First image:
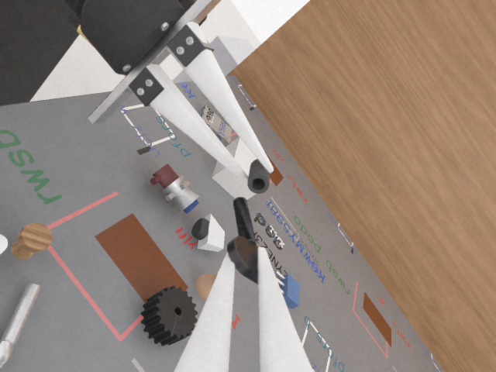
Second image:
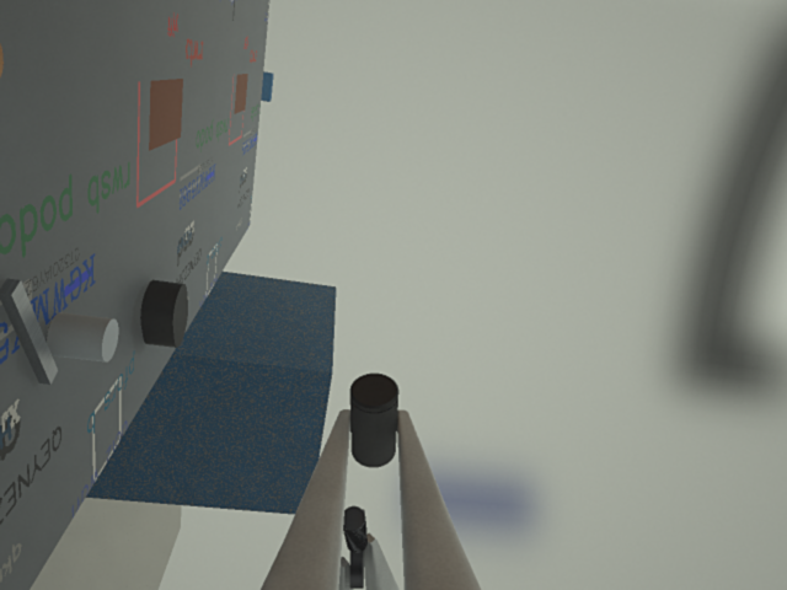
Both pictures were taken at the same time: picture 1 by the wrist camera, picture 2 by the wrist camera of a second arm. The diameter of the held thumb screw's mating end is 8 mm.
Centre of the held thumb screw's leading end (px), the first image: x=239, y=201
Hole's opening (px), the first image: x=258, y=184
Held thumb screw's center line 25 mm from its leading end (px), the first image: x=246, y=234
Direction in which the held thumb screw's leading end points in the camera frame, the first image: [-0.15, -0.61, 0.78]
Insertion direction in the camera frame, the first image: [0.07, -0.43, 0.90]
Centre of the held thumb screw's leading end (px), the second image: x=353, y=518
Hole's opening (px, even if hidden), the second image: x=373, y=449
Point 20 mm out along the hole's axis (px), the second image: x=372, y=489
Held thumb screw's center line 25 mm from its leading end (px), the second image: x=356, y=537
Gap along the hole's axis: 25.3 mm
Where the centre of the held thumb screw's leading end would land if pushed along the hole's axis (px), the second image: x=352, y=468
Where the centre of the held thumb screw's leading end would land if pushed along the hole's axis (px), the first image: x=243, y=182
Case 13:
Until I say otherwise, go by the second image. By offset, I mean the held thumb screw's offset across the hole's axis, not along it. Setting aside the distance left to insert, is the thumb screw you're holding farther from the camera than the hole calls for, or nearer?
Nearer
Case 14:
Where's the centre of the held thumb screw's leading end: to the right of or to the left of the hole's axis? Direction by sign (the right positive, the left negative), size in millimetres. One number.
-6.3
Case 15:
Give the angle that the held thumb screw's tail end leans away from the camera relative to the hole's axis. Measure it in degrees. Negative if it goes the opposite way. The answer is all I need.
17
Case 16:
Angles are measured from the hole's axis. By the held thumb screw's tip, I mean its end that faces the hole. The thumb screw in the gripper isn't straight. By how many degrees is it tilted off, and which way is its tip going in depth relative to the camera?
17°, tip toward the camera
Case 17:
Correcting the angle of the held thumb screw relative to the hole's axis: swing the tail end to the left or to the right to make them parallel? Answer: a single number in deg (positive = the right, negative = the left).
-1
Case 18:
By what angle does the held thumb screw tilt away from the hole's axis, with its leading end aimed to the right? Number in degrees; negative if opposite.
-1
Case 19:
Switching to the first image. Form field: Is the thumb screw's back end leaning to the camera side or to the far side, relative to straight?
The back end leans 11° to the far side.
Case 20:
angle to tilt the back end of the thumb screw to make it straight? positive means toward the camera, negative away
+11°
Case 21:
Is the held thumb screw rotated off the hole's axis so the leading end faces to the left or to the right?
Left
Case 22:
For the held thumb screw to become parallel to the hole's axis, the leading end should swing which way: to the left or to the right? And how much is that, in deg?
Right, 14°
